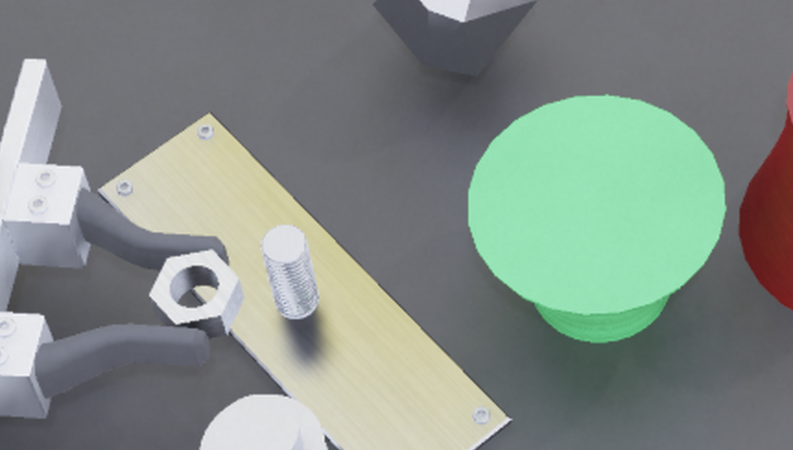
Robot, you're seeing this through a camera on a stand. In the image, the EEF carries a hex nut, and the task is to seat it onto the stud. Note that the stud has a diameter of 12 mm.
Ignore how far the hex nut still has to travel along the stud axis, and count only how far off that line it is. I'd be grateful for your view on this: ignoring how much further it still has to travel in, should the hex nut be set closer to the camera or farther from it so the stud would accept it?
farther

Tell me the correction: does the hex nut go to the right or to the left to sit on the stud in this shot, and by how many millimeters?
To the right, 24.1 millimeters

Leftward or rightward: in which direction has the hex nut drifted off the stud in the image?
Leftward

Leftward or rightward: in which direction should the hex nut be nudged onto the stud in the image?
Rightward
